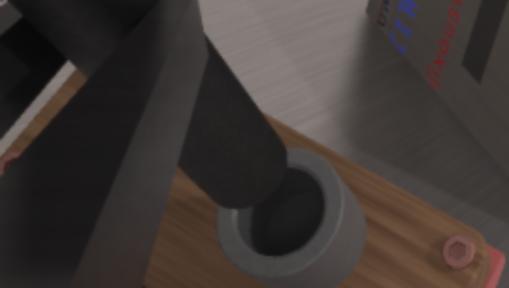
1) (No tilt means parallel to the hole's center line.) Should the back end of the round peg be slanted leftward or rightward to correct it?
It should be slanted rightward.

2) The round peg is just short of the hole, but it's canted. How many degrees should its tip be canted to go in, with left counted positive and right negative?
+2°

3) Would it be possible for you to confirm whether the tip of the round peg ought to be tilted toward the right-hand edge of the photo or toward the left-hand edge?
It ought to be tilted toward the left-hand edge.

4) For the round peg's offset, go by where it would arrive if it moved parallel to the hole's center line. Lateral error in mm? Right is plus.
-2.2 mm

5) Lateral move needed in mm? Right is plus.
2.2 mm

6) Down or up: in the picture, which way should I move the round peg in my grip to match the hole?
down

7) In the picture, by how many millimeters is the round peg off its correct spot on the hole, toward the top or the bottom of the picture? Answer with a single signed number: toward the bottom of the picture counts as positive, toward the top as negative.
-3.3 mm

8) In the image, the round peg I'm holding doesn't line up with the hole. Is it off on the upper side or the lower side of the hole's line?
upper

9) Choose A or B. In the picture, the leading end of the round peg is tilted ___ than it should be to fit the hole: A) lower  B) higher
A
